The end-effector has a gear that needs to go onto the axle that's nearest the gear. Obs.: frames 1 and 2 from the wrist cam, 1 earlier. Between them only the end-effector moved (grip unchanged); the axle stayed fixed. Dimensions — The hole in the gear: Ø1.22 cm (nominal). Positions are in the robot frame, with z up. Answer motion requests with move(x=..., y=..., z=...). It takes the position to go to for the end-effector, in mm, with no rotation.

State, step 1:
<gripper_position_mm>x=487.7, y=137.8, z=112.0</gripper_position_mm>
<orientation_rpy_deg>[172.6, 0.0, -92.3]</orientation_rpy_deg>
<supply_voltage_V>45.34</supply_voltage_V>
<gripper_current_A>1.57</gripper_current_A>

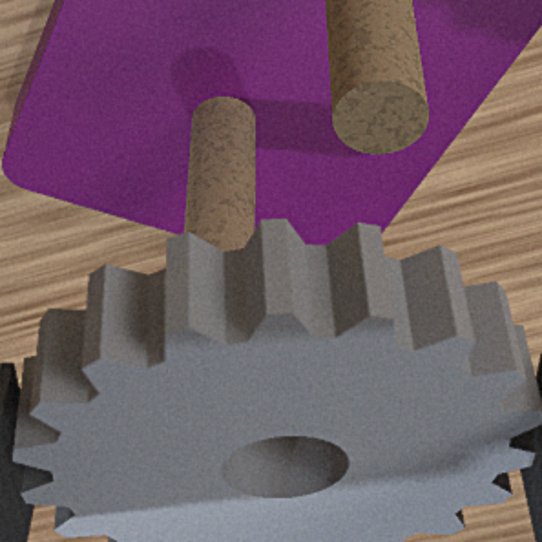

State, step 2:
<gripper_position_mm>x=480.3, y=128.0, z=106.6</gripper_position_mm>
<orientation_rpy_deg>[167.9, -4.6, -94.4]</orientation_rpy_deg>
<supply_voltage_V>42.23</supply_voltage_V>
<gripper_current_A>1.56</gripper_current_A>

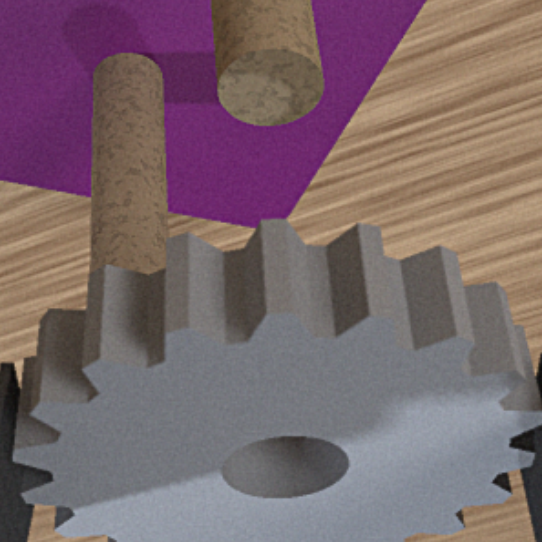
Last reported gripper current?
1.56 A

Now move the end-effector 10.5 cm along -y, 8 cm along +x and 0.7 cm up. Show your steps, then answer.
Now at x=480.3, y=128.0, z=106.6
Move by x=80.0, y=-105.0, z=7.0
x: 480.3 + 80.0 = 560.3
y: 128.0 - 105.0 = 23.0
z: 106.6 + 7.0 = 113.6
Answer: move(x=560.3, y=23.0, z=113.6)

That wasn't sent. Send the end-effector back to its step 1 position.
move(x=487.7, y=137.8, z=112.0)
